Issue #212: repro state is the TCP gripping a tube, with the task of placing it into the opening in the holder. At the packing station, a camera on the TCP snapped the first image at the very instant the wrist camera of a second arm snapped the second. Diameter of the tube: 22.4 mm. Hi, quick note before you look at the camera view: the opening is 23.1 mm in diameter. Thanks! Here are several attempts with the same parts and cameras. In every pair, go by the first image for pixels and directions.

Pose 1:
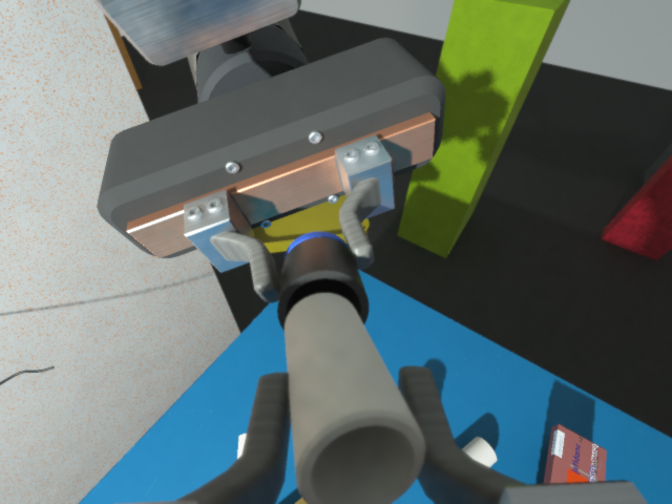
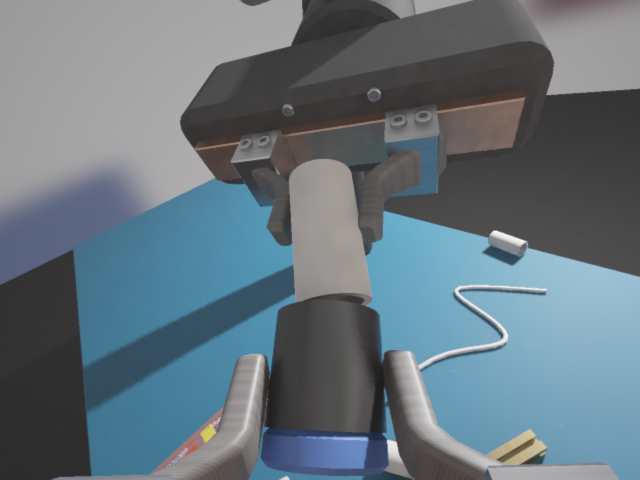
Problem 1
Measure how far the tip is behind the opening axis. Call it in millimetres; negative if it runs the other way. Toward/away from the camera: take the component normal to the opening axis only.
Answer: 2

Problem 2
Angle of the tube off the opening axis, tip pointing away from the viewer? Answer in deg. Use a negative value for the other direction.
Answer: 7

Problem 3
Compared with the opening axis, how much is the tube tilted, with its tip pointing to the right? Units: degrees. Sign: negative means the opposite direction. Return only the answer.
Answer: -6
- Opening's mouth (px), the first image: (323, 311)

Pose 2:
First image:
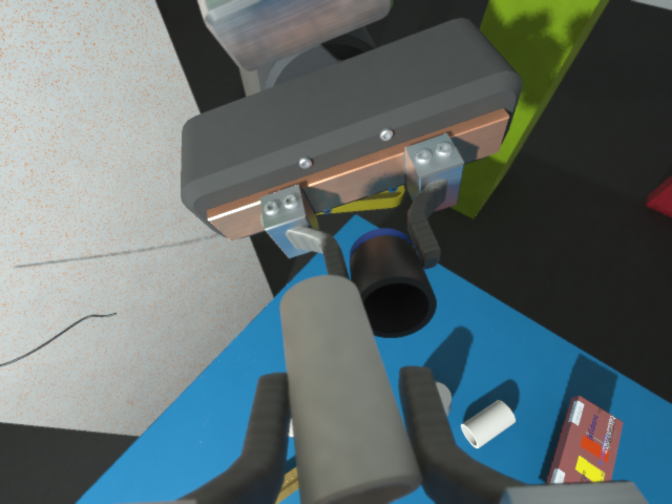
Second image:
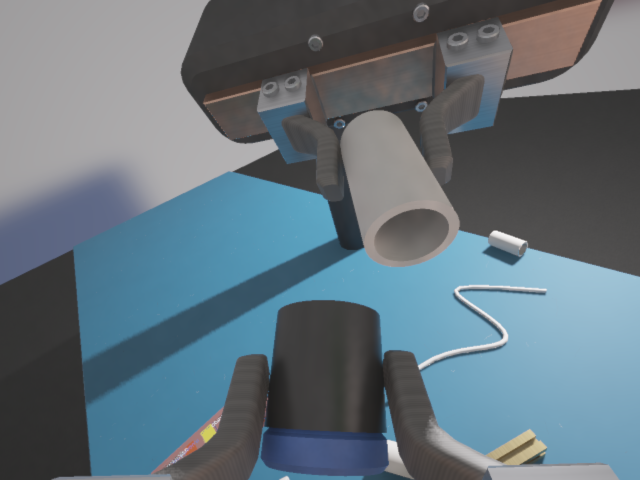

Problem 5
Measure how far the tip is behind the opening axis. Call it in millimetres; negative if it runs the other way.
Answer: -18

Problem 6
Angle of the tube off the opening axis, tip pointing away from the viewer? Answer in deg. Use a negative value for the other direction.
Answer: -12

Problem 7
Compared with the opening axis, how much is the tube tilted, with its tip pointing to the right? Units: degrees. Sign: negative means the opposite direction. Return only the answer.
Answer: -9
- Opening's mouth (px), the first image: (395, 309)

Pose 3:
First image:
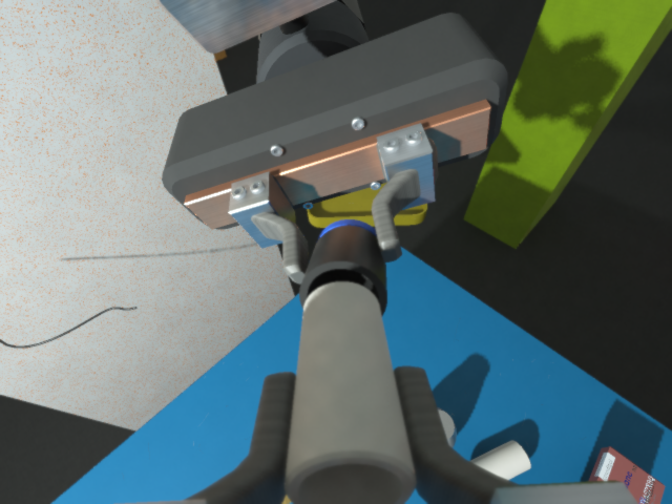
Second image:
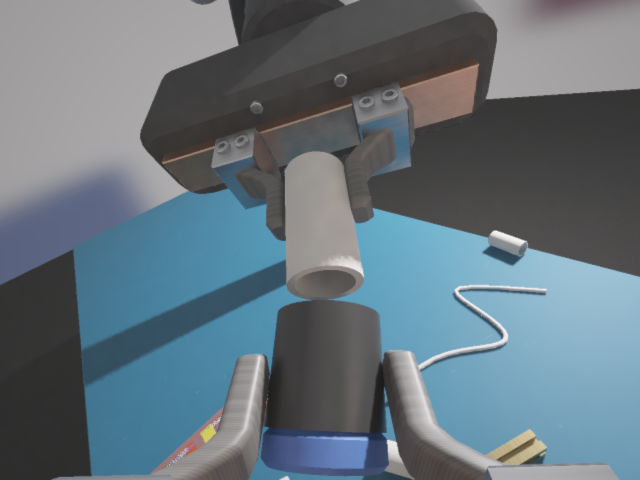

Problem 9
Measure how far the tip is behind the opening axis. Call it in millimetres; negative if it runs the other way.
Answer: -2

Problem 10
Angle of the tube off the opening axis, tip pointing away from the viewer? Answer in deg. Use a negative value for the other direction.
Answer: 0

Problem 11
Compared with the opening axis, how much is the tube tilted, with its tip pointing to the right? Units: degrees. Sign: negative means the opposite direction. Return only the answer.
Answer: -8
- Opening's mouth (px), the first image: (342, 299)

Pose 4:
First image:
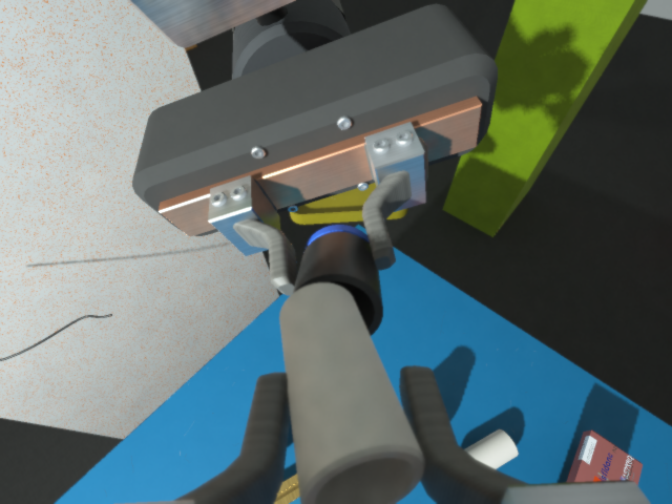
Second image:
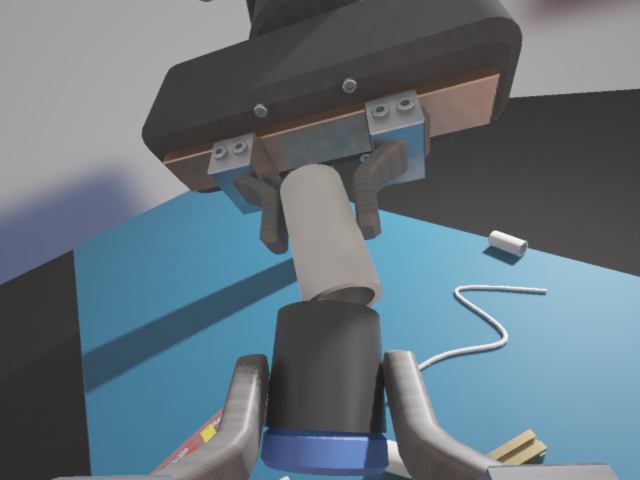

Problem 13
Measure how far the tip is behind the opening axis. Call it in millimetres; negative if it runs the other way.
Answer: -1

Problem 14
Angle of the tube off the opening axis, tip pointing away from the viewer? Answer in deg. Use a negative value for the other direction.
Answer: 2

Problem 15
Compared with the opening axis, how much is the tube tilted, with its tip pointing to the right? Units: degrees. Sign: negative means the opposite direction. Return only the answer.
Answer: -16
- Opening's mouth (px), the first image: (336, 312)

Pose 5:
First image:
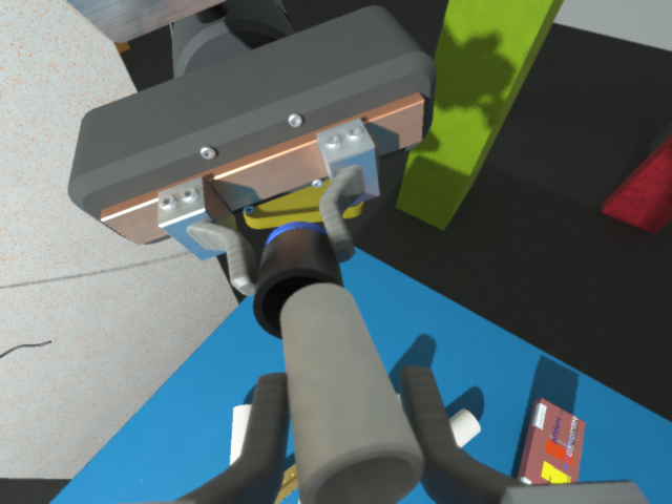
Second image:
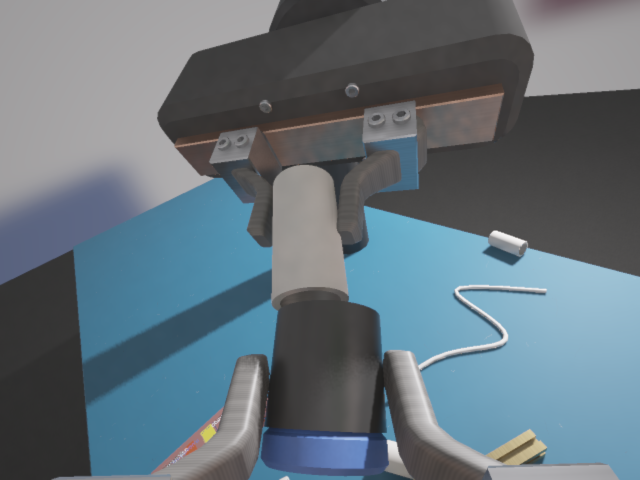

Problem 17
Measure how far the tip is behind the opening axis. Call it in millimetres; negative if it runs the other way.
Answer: 0

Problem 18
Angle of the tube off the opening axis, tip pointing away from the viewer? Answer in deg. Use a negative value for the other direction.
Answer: 0

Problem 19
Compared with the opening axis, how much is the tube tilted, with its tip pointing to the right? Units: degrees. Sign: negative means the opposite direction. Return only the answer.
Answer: -7
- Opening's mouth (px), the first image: (300, 307)
